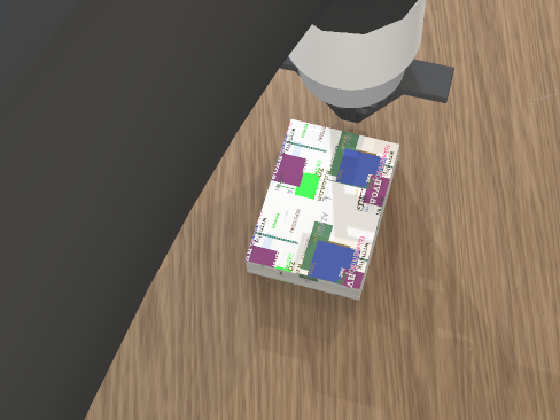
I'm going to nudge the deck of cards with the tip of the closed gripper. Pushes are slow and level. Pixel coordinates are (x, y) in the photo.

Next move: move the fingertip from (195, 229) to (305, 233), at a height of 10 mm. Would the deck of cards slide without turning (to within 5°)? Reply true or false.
false
